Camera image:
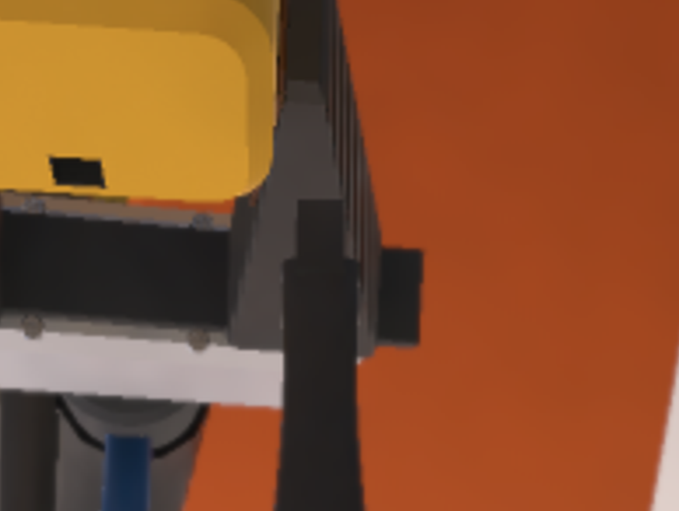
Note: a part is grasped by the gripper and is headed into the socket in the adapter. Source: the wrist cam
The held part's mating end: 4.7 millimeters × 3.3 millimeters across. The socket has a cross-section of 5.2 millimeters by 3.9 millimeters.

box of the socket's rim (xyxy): [49, 157, 104, 187]
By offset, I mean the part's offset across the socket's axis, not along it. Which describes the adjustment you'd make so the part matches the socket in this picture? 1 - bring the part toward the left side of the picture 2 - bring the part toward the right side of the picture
1
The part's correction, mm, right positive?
-25.3 mm
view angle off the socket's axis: 50°
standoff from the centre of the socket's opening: 0.96 cm
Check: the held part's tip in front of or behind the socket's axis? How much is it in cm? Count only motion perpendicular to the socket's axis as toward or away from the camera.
1.03 cm in front
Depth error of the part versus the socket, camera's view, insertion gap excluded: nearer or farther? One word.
nearer
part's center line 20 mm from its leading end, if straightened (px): (313, 390)
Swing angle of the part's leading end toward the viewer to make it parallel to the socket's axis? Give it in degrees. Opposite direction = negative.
20
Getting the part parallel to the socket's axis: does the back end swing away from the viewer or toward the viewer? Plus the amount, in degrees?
20° away
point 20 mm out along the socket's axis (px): (60, 333)
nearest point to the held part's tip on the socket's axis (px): (69, 247)
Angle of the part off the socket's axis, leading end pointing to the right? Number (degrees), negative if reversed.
2
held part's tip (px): (320, 214)
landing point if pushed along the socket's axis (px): (323, 135)
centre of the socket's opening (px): (77, 172)
